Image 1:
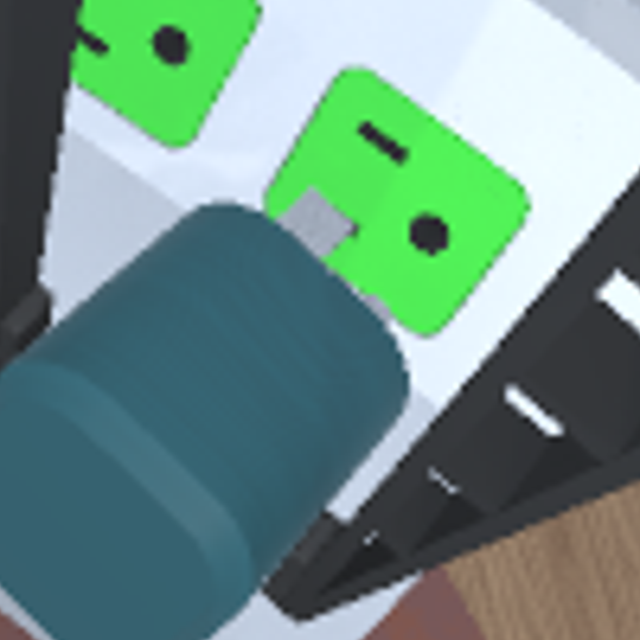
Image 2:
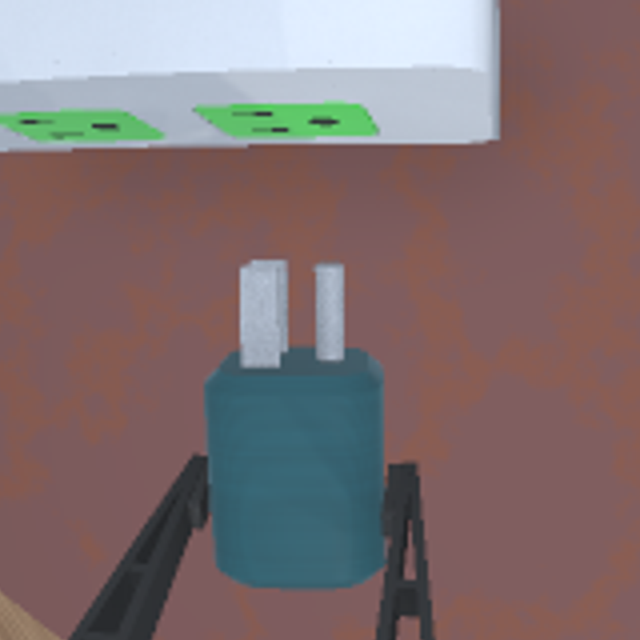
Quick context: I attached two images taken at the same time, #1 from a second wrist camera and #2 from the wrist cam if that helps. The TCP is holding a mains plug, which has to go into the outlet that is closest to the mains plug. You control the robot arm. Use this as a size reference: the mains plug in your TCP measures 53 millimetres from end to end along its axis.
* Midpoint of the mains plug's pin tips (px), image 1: [336, 274]
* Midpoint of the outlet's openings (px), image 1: [391, 204]
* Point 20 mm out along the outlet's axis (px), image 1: [333, 258]
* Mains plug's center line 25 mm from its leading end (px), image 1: [226, 386]
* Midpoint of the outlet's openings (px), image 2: [290, 122]
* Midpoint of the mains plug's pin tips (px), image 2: [294, 263]
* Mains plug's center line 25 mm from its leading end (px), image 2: [297, 409]
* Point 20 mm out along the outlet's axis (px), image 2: [286, 238]
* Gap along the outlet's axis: 24.3 mm
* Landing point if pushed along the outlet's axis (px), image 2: [298, 120]
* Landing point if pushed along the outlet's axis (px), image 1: [406, 207]

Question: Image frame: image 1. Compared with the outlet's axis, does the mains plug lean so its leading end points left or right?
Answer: Right

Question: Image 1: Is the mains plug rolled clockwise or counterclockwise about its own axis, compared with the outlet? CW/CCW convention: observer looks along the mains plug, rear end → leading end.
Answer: Clockwise

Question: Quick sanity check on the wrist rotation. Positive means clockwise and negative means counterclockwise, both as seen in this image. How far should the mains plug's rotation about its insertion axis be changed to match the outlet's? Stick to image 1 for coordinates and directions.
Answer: -7°

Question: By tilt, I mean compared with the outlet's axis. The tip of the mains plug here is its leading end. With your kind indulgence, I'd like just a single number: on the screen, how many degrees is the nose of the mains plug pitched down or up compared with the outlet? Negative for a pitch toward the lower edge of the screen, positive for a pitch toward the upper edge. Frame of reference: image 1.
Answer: +8°

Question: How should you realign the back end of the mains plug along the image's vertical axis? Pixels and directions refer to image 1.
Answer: Tilt it up

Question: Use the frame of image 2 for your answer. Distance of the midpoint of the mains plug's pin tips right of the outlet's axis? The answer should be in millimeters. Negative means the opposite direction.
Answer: 1.5

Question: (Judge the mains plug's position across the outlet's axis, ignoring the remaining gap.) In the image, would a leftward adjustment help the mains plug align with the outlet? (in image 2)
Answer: Yes
